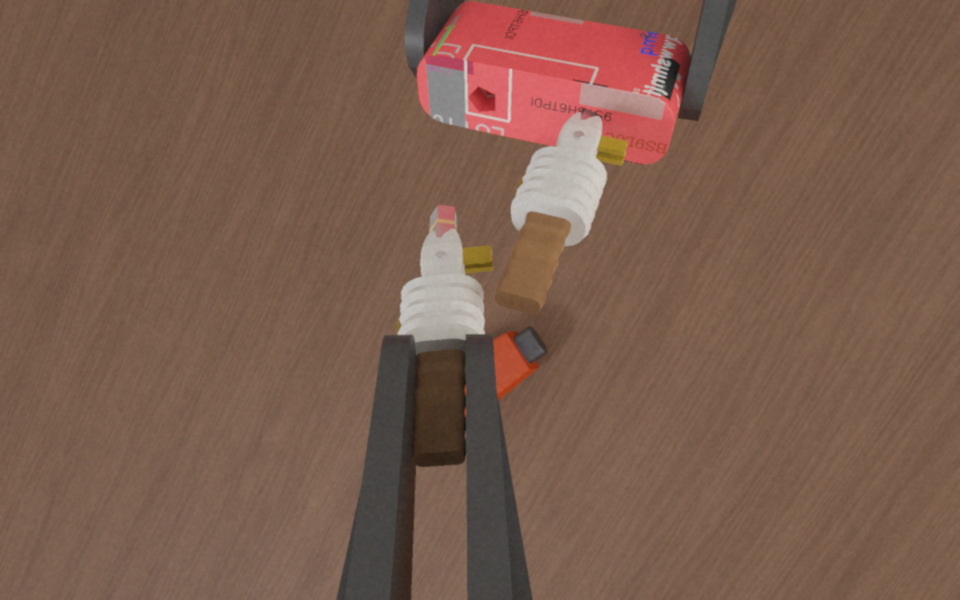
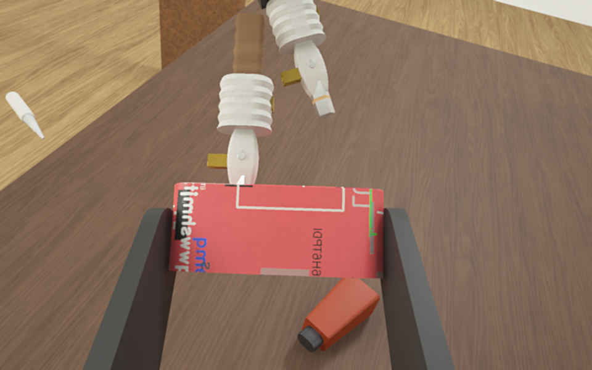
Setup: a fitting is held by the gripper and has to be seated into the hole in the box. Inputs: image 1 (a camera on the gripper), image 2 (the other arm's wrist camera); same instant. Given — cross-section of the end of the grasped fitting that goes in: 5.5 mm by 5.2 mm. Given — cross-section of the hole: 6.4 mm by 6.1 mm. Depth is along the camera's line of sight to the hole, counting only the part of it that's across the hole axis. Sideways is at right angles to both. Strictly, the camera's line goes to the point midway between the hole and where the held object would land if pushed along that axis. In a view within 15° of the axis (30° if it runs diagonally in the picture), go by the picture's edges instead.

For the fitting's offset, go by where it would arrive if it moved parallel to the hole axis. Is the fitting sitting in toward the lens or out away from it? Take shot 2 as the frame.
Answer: out
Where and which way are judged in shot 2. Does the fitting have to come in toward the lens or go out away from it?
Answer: in
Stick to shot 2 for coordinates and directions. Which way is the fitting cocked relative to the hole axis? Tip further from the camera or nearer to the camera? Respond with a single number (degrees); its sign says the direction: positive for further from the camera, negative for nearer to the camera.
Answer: 6
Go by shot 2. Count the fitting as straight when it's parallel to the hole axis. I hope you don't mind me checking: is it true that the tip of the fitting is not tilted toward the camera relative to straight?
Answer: Yes
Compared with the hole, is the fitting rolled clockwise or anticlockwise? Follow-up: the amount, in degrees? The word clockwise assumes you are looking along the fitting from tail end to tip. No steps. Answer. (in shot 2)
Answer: 7° anticlockwise
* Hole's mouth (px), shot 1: (483, 100)
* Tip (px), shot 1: (444, 214)
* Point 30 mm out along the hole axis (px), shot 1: (431, 195)
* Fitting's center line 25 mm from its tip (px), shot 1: (442, 306)
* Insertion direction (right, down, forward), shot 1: [0.32, -0.75, 0.57]
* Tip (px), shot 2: (326, 115)
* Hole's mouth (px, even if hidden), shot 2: (325, 191)
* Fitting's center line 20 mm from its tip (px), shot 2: (305, 52)
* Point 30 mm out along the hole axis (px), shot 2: (328, 83)
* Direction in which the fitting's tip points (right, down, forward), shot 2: [0.31, 0.95, -0.06]
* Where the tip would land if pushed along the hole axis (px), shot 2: (324, 196)
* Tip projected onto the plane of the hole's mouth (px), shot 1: (482, 139)
